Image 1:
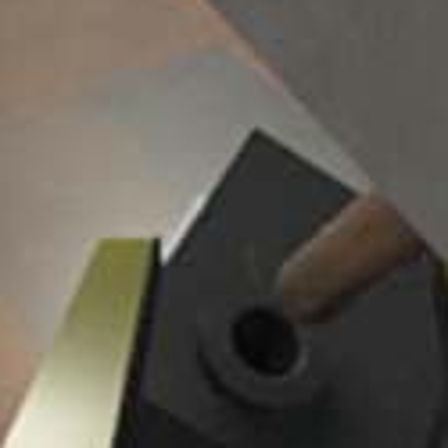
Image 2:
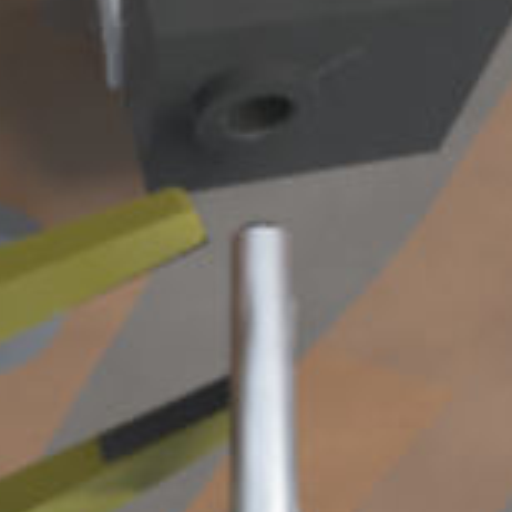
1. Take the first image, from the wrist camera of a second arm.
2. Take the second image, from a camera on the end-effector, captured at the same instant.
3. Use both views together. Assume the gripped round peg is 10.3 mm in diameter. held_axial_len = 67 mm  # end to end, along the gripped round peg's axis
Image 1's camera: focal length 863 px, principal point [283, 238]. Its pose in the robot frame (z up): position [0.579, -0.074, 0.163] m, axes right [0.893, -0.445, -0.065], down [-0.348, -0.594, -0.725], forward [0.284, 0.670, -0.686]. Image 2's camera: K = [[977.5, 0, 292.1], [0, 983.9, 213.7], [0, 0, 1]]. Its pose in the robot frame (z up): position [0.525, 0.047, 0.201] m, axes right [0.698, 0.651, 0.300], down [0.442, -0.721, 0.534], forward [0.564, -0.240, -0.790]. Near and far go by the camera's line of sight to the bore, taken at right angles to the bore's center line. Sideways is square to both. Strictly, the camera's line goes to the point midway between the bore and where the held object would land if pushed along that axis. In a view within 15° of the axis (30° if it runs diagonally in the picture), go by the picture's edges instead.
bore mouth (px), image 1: [268, 341]
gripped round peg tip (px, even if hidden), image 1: [306, 293]
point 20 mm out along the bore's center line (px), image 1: [323, 283]
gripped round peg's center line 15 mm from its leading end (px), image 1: [349, 260]
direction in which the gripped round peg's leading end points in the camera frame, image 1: [-0.34, 0.34, 0.88]
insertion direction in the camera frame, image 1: [-0.42, 0.52, 0.74]
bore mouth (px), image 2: [258, 117]
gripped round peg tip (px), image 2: [260, 231]
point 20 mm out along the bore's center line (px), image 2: [287, 216]
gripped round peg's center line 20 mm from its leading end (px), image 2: [261, 347]
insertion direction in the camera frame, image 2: [-0.26, -0.88, 0.40]
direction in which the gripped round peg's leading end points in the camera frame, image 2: [-0.02, -0.90, 0.43]
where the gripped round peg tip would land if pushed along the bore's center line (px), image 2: [229, 115]
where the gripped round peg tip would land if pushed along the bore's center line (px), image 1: [244, 359]
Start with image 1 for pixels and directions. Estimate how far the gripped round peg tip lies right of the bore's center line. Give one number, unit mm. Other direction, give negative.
-0.8
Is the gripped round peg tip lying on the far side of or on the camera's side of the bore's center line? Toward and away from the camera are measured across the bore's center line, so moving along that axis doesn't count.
camera's side
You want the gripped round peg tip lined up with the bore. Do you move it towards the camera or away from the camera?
away
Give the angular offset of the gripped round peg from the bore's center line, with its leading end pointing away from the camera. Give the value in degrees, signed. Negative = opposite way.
13
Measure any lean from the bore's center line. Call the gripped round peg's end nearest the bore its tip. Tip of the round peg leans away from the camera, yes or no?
Yes
